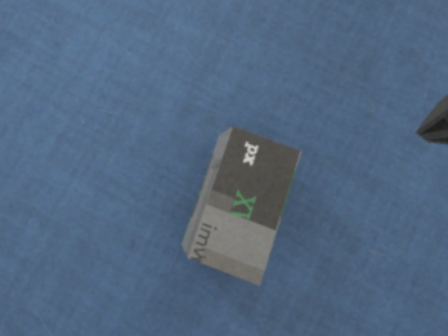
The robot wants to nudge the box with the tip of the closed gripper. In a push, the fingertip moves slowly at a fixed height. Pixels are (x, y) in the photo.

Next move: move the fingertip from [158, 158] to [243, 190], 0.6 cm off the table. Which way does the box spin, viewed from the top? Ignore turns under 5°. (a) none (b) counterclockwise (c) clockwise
c
